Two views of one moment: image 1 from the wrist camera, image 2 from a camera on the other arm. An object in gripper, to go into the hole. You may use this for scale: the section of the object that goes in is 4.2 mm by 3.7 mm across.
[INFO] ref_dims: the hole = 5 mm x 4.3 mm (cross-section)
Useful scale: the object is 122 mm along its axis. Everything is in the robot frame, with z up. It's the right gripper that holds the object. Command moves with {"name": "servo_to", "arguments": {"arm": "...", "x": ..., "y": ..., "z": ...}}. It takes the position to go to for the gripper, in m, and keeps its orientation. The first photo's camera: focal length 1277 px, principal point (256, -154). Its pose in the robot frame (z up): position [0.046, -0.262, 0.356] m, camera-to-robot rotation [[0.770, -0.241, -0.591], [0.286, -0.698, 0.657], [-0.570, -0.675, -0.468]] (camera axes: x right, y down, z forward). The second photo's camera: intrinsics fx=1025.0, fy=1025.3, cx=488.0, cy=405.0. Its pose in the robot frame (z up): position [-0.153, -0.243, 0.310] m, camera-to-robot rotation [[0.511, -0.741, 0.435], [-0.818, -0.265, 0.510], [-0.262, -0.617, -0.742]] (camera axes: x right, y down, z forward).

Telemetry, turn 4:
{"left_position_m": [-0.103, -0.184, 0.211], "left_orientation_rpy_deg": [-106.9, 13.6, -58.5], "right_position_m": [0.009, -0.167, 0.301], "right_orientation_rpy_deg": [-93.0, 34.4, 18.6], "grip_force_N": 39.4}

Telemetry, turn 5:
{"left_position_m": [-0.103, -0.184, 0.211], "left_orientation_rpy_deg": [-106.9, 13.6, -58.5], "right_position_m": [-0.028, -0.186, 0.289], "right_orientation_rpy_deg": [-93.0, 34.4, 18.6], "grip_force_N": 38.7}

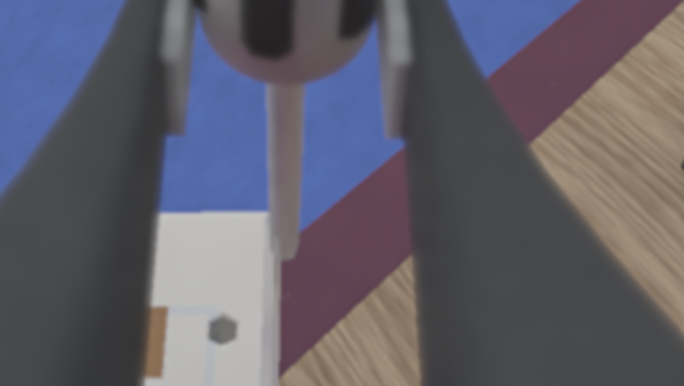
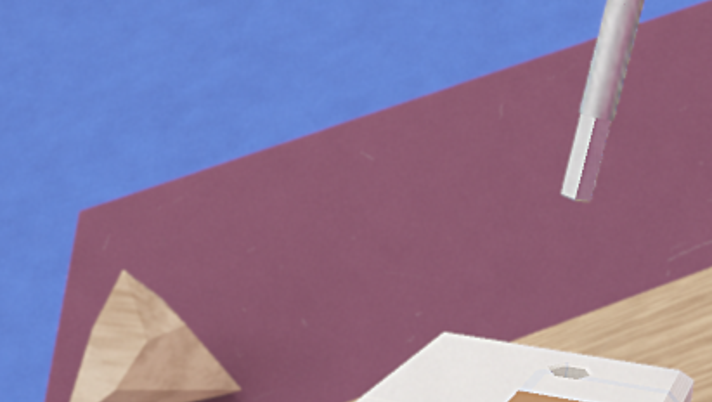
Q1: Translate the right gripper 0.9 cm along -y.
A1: {"name": "servo_to", "arguments": {"arm": "right", "x": -0.028, "y": -0.195, "z": 0.289}}
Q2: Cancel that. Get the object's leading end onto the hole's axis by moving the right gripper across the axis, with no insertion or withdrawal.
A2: {"name": "servo_to", "arguments": {"arm": "right", "x": -0.036, "y": -0.192, "z": 0.294}}
